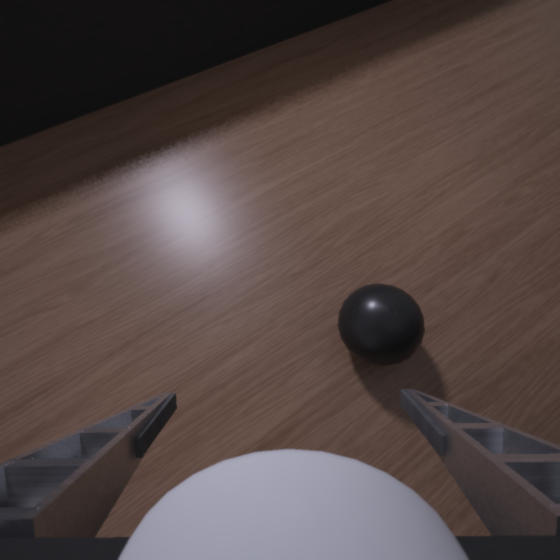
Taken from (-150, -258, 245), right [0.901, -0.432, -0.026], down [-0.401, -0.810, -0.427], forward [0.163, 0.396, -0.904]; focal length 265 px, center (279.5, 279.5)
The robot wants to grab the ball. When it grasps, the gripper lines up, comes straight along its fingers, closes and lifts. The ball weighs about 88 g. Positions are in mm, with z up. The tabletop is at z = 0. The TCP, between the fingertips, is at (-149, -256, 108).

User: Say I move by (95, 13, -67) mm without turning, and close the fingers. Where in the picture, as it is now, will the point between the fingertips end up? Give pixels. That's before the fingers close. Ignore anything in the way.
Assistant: (390, 326)

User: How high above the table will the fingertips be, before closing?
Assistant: 41 mm

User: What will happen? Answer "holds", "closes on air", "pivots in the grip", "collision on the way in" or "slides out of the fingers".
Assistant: holds
